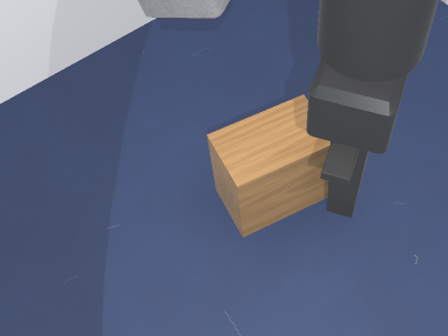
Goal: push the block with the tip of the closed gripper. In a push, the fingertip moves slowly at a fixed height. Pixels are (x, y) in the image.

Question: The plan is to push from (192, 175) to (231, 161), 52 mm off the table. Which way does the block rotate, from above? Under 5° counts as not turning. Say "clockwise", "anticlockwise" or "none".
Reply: none

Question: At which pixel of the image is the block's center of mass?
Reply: (272, 167)

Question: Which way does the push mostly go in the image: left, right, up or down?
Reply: right
